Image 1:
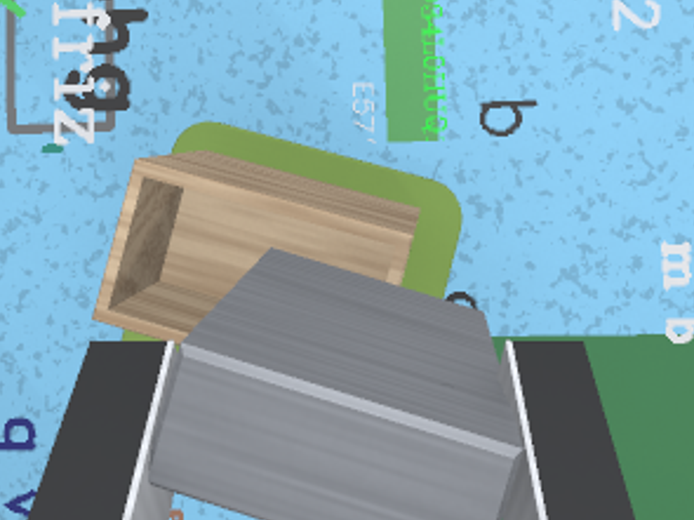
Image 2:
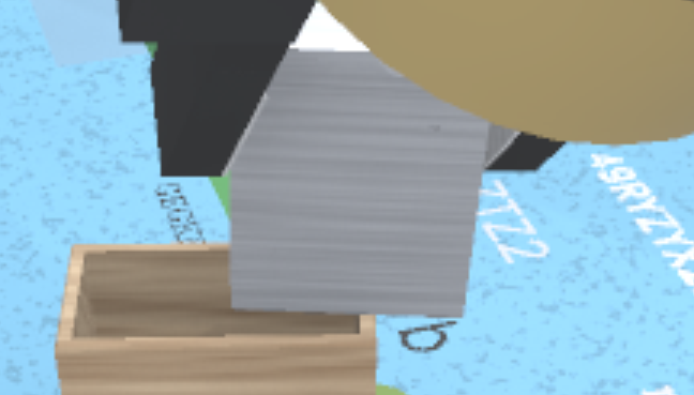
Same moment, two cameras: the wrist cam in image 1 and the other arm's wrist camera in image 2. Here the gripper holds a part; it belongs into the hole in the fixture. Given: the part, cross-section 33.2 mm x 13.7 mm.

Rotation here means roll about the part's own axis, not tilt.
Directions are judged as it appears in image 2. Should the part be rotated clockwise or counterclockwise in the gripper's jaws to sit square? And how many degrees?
15° counterclockwise
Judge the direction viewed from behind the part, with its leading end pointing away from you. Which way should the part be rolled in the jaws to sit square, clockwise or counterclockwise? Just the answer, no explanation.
counterclockwise
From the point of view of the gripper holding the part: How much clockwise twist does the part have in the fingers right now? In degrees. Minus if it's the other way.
15
